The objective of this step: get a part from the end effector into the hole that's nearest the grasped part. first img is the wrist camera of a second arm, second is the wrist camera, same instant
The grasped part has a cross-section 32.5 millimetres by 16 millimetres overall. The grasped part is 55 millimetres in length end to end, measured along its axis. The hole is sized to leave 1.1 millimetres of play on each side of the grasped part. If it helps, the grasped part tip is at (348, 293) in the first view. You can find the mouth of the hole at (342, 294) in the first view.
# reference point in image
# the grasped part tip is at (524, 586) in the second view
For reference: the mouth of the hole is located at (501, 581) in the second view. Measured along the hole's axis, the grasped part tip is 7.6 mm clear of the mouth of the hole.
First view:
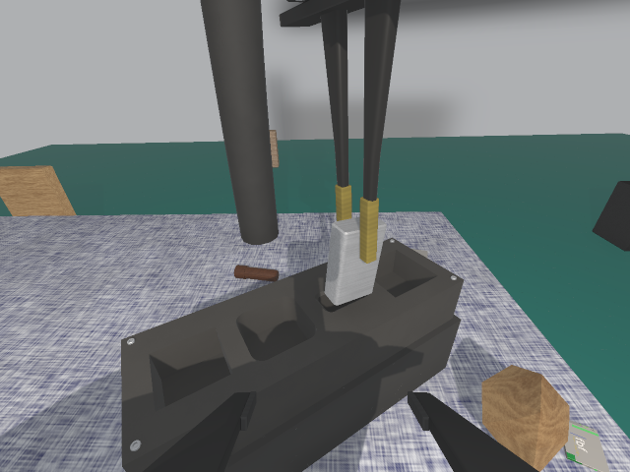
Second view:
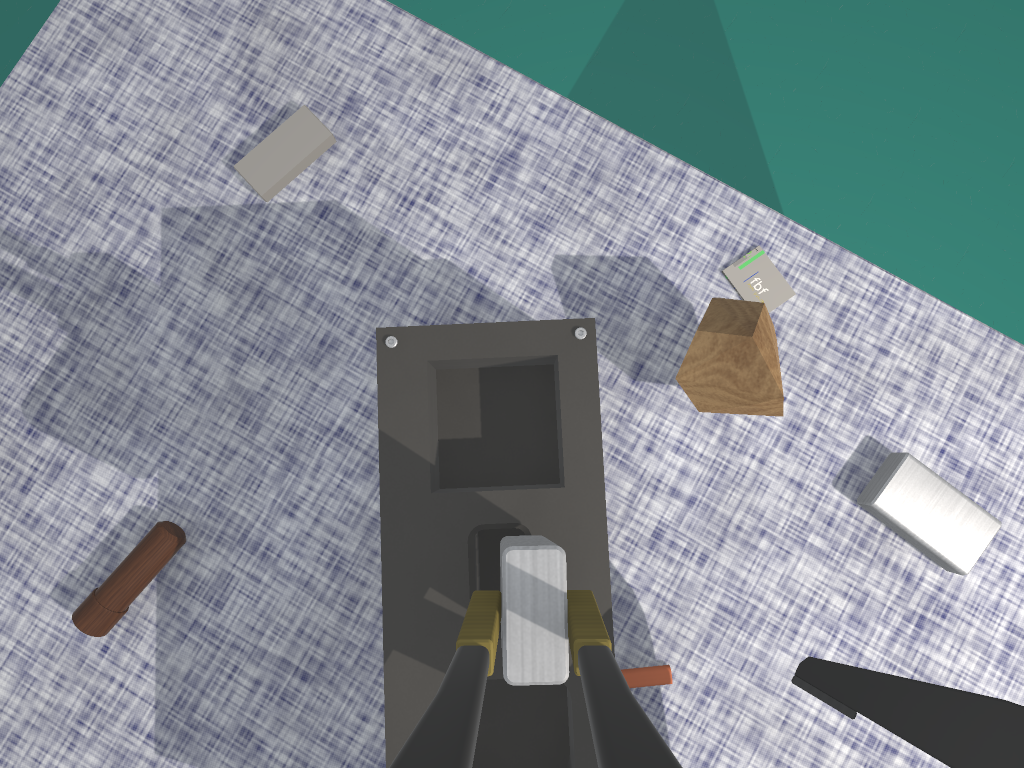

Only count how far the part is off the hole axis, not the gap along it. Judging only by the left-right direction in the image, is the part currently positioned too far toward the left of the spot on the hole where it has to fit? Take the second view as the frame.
No
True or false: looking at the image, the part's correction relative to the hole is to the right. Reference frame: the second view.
False
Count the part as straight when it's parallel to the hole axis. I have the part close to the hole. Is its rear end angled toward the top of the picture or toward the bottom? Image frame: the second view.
Top
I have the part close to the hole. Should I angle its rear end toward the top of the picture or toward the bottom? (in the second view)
Bottom
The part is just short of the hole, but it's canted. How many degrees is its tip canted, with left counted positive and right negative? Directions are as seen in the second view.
+2°
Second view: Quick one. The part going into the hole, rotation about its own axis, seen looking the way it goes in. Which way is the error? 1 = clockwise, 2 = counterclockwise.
1
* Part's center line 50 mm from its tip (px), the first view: (358, 230)
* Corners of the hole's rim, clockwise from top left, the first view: (315, 296), (353, 280), (368, 293), (329, 311)
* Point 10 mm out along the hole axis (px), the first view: (342, 284)
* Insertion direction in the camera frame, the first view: [0.03, 0.87, 0.50]
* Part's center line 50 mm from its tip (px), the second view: (534, 611)
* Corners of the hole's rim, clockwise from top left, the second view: (473, 530), (525, 528), (530, 632), (476, 634)
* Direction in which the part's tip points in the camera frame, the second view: [-0.03, 0.19, 0.98]
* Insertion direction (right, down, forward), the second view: [0.01, 0.10, 0.99]
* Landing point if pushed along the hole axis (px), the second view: (524, 581)
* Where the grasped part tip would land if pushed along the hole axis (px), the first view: (348, 301)
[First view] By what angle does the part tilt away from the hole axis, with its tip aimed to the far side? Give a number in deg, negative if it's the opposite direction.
-1
